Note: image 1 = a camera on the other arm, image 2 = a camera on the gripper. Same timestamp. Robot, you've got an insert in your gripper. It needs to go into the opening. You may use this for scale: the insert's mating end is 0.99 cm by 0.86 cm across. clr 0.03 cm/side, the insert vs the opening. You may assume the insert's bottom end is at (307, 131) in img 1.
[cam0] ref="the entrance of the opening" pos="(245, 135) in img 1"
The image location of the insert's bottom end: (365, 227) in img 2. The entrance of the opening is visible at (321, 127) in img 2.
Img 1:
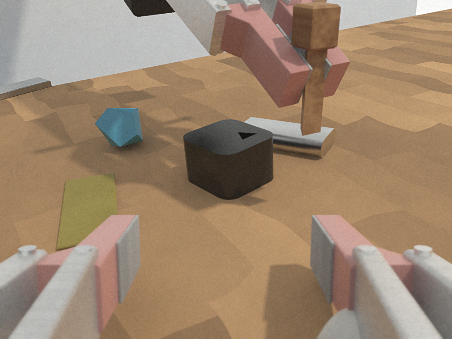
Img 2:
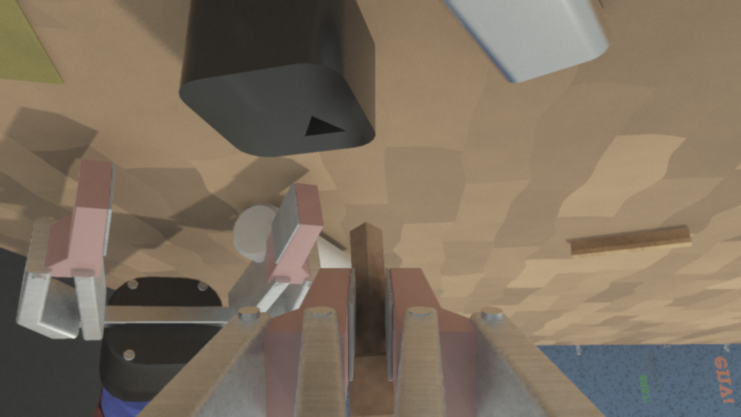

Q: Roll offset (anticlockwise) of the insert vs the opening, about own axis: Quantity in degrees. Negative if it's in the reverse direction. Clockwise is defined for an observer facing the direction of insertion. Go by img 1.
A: -15
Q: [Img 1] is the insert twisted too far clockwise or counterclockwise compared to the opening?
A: clockwise
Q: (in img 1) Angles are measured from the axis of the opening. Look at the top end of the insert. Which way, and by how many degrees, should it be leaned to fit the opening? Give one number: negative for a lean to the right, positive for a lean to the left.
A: +3°
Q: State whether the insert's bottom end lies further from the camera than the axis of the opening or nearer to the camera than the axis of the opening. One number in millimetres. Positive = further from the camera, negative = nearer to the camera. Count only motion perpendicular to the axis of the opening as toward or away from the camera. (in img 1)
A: -28.3
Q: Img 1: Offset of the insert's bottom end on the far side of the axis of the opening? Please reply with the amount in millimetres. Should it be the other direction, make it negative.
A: -28.3
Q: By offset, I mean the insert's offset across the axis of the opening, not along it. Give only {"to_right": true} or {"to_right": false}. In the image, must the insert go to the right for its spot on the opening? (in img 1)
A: {"to_right": false}
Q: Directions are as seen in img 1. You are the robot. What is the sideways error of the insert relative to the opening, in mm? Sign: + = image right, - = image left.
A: +29.7 mm
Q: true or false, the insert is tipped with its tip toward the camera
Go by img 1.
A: true
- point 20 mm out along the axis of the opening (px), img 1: (244, 98)
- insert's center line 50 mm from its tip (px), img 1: (316, 14)
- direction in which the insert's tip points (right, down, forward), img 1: [0.01, 0.90, 0.44]
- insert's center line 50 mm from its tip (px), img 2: (374, 403)
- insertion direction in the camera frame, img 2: [0.00, -0.94, 0.33]
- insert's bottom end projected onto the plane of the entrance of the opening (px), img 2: (366, 187)
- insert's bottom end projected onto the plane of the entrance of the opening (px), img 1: (307, 157)
